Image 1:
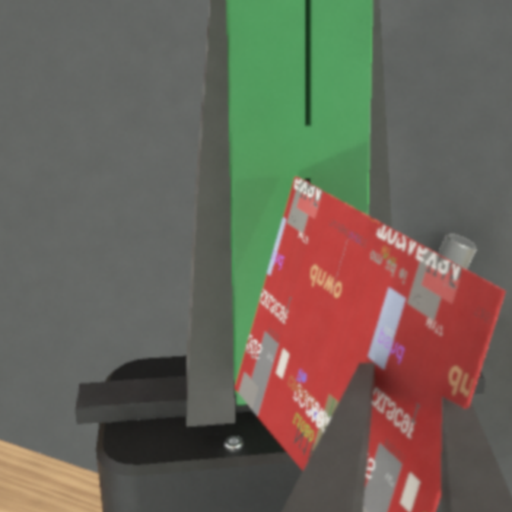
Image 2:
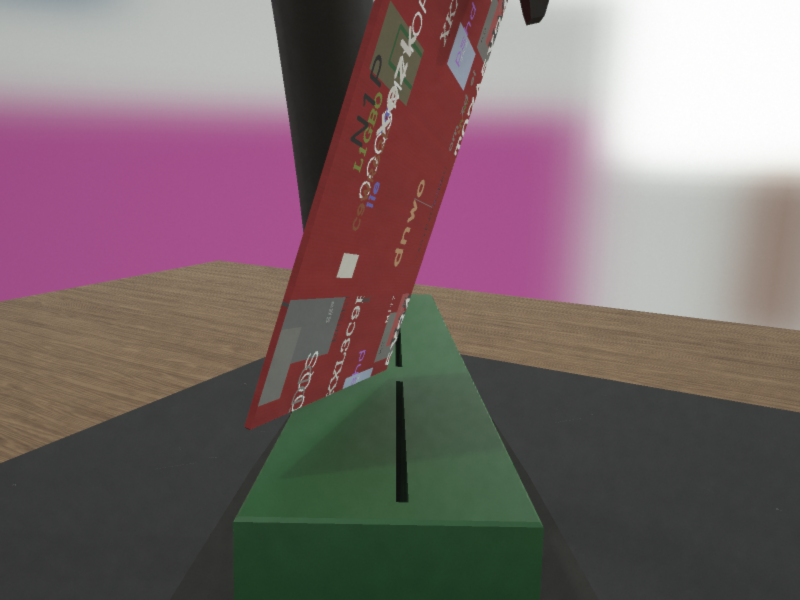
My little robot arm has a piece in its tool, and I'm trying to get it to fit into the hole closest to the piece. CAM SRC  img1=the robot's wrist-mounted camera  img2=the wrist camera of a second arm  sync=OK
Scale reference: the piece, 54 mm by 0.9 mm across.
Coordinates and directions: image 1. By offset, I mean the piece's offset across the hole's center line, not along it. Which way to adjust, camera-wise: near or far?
Far.
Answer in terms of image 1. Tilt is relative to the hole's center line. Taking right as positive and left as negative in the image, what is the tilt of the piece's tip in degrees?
-16°
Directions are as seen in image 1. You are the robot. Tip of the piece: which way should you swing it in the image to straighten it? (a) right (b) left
a
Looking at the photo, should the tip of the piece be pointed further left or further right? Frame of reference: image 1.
It should be pointed further right.
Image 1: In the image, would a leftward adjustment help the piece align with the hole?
No
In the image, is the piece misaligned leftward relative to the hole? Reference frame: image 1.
Yes
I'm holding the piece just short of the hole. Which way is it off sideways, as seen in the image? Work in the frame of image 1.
Left.
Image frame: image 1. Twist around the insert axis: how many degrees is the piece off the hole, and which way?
17°, clockwise
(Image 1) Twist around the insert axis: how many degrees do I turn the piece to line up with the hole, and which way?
17°, counterclockwise
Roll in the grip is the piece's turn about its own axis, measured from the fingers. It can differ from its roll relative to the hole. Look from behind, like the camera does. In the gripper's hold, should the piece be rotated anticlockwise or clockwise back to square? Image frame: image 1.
It should be rotated anticlockwise by 17 degrees.
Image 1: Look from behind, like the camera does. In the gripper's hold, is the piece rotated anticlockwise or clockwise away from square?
It's rotated clockwise by 17 degrees.
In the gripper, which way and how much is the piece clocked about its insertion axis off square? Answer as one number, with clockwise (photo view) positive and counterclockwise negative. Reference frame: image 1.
17°
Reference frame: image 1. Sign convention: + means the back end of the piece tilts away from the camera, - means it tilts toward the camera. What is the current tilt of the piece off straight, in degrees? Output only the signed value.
+4
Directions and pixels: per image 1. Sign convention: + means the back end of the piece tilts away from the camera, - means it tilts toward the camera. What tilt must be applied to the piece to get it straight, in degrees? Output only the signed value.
-4
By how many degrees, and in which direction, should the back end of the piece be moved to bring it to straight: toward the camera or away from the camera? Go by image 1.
4°, toward the camera
